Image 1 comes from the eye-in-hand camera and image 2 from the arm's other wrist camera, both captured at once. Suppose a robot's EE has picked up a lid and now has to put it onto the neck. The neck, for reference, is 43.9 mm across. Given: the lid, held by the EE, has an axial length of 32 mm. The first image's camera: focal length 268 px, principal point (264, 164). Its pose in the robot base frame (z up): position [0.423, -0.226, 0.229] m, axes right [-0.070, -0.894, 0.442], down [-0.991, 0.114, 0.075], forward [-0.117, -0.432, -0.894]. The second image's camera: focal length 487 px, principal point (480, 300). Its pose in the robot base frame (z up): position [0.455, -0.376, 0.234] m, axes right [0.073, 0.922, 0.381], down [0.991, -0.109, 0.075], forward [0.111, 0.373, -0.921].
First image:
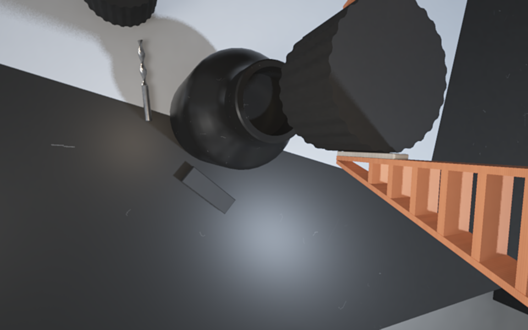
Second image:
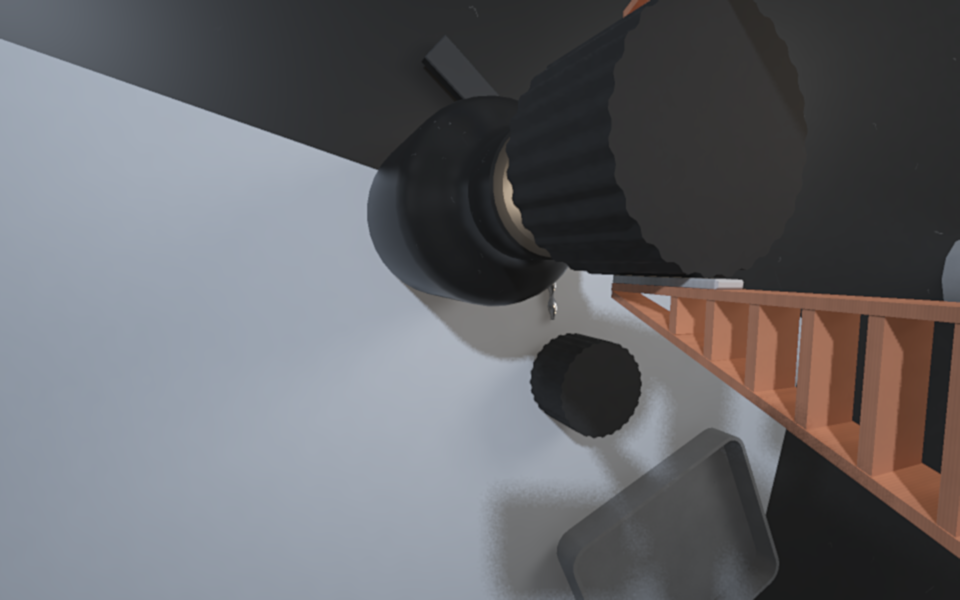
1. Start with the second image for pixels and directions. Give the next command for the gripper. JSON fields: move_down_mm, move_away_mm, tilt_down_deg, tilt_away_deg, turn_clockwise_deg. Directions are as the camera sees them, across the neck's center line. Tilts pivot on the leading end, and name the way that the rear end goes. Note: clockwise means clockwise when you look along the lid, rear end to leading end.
{"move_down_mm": 2.4, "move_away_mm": 8.8, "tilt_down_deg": -1, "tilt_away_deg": -4, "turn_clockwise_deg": 0}
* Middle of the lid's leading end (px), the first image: (332, 91)
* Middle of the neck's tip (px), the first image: (274, 101)
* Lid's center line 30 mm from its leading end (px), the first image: (389, 75)
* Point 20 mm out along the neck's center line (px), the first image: (295, 95)
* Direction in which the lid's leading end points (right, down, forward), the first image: [-0.38, -0.08, 0.92]
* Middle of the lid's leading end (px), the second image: (599, 166)
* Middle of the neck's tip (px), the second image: (556, 188)
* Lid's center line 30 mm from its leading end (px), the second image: (710, 137)
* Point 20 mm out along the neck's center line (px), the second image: (595, 178)
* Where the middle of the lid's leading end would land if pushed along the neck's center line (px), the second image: (529, 187)
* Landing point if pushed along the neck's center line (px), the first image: (289, 102)
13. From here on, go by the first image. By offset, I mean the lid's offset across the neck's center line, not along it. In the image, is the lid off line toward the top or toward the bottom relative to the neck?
Toward the bottom
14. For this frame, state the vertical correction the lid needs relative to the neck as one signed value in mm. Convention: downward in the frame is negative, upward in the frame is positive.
+2.4 mm
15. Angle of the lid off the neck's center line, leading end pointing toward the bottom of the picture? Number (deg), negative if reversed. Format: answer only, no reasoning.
1
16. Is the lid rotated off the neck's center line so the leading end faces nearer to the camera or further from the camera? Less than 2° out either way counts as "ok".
Further
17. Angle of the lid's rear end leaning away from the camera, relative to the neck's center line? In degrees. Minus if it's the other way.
-4
